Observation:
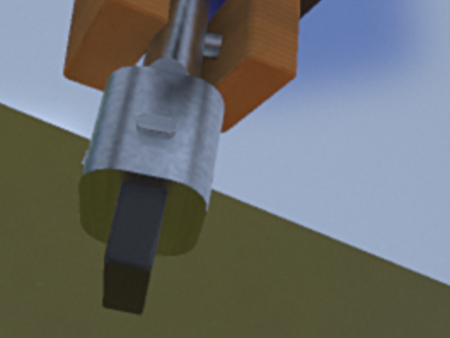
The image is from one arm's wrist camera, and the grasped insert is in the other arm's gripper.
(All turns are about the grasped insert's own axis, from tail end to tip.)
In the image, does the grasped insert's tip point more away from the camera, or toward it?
Toward
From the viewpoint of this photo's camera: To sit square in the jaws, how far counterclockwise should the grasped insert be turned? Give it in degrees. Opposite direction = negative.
-21.0
